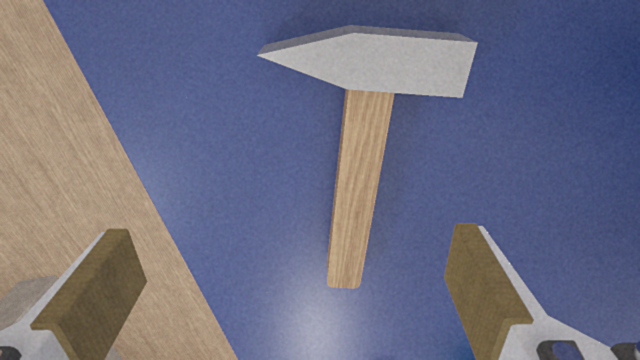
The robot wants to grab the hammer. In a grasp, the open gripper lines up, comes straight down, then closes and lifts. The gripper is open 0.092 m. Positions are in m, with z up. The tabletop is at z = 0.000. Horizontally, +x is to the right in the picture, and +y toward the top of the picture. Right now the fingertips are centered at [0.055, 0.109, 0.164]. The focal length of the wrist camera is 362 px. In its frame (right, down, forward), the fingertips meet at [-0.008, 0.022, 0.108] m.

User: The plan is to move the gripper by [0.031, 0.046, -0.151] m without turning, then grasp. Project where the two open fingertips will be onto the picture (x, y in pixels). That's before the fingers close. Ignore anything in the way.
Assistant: [282, 21] and [438, 17]

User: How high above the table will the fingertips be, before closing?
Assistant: 0.013 m

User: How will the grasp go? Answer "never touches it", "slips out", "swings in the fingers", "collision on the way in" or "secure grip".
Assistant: collision on the way in

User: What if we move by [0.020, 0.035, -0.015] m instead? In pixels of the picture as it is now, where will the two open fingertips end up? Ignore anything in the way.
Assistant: [199, 129] and [525, 123]

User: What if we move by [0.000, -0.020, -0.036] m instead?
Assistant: [189, 231] and [413, 228]

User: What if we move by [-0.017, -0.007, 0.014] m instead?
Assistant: [62, 311] and [397, 307]

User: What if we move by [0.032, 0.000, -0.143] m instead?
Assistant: [286, 101] and [431, 98]
